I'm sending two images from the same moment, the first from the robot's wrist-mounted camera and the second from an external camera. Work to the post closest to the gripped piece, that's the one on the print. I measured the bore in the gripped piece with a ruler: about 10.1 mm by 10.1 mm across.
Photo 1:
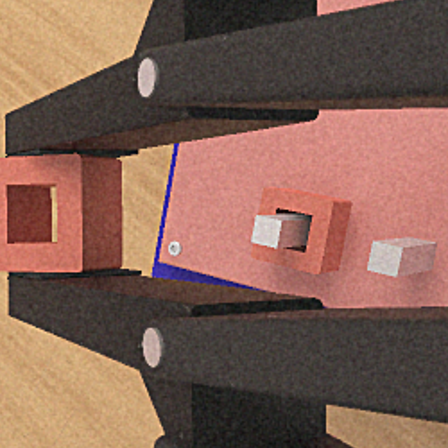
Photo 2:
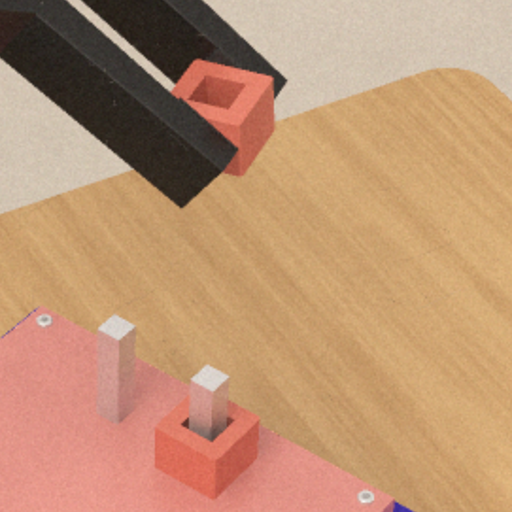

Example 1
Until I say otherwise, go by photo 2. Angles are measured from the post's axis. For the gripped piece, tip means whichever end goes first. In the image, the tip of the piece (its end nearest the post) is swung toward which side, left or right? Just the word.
right
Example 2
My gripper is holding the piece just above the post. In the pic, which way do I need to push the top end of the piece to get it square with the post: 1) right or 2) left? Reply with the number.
1
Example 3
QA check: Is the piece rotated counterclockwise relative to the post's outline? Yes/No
Yes
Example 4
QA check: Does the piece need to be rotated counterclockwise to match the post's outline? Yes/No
No
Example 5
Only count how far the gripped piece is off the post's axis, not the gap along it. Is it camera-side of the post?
Yes.
